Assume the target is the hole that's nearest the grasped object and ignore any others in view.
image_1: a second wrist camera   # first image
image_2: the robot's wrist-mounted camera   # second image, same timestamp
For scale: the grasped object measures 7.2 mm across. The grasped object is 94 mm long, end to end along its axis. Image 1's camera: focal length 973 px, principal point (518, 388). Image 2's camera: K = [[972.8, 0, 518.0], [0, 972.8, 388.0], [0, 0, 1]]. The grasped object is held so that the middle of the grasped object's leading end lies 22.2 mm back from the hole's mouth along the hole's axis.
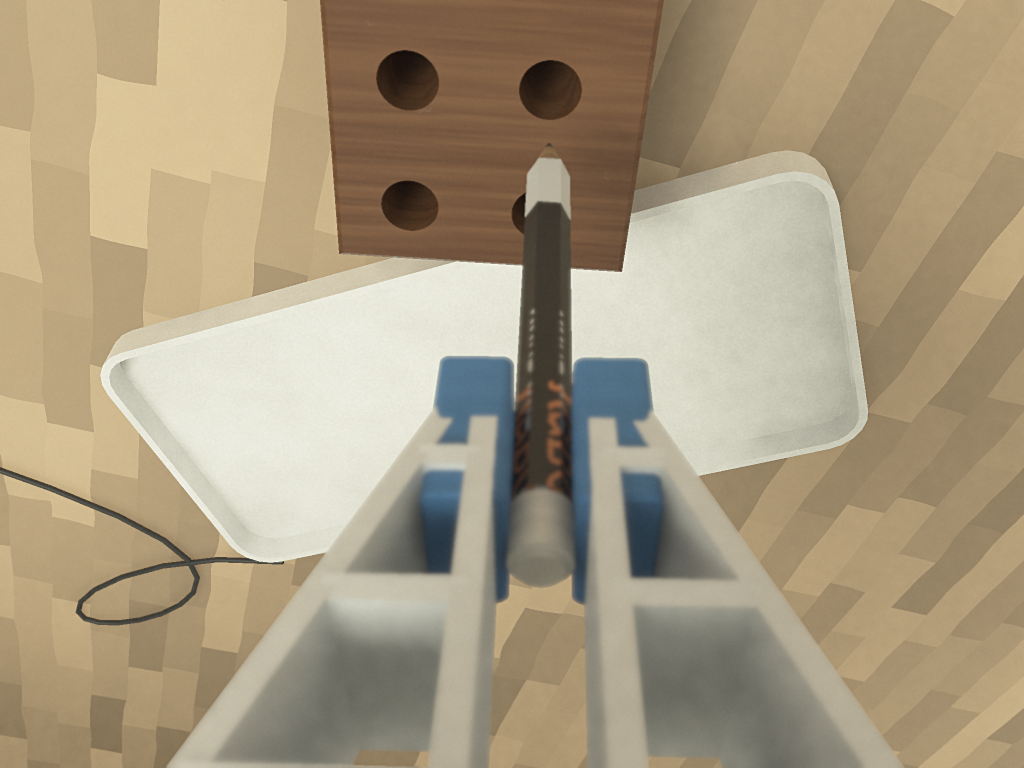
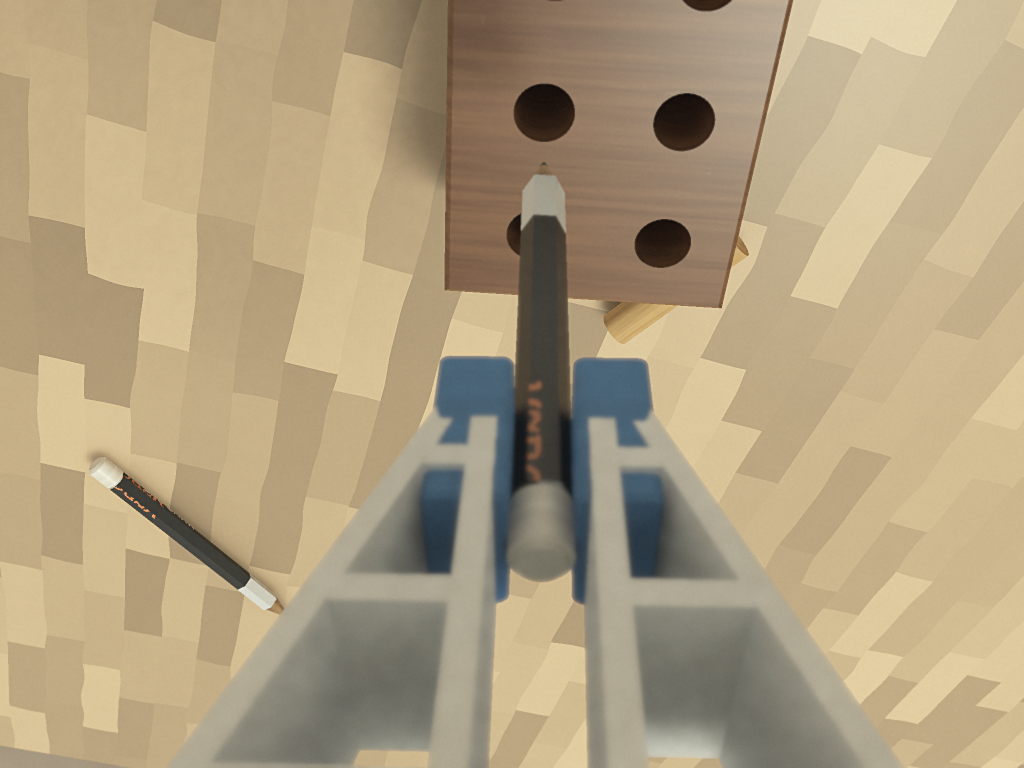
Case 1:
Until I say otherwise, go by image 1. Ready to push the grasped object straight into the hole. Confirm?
Yes. It's lined up and straight, so push it straight in.
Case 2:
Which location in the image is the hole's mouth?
(550, 90)
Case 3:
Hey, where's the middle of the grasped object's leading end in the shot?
(549, 144)
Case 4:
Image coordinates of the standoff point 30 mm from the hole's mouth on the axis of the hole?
(549, 165)
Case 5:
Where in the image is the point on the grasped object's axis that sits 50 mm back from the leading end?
(545, 316)
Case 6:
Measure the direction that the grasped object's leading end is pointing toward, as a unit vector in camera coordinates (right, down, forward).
[0.03, -0.67, 0.75]
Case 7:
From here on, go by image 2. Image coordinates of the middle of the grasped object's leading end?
(543, 163)
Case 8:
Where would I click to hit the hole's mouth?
(544, 113)
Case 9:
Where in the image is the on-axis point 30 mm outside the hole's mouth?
(542, 185)
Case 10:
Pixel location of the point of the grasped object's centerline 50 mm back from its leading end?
(542, 322)
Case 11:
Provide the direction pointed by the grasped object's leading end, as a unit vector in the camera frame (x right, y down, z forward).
[0.02, -0.63, 0.78]
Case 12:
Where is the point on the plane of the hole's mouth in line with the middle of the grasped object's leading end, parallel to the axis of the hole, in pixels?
(544, 112)
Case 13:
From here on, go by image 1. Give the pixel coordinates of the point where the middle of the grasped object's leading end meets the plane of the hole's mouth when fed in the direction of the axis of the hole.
(549, 91)
